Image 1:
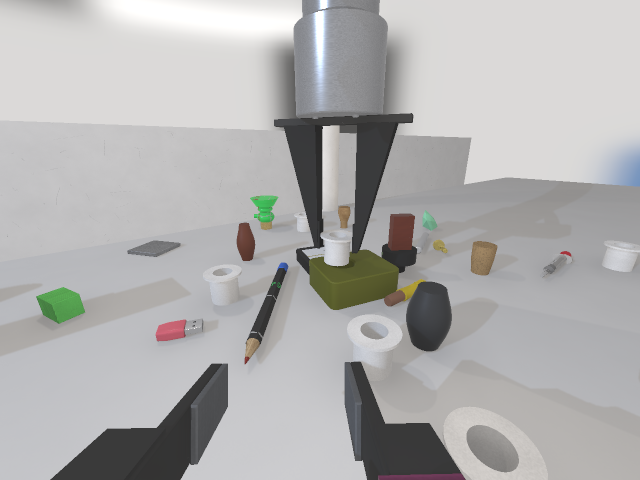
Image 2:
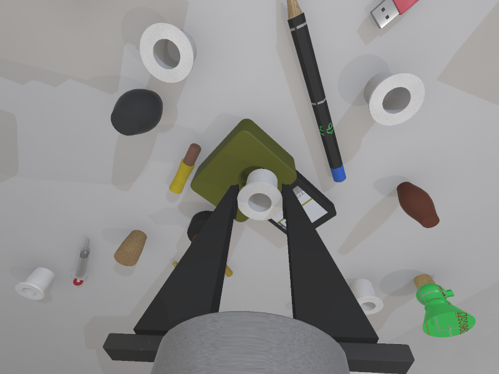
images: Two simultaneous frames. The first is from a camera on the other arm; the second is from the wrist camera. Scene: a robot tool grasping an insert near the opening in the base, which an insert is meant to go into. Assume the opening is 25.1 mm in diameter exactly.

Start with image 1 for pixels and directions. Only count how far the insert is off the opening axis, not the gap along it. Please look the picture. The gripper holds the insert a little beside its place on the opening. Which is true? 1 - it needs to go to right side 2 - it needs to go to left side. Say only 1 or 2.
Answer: 1

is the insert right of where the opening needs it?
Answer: no

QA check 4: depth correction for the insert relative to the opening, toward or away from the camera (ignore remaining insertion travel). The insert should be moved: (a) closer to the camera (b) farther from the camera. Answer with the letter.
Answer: a

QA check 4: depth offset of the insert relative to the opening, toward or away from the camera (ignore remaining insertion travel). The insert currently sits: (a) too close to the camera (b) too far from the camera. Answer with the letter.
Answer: b

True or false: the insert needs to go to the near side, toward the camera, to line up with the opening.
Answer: True
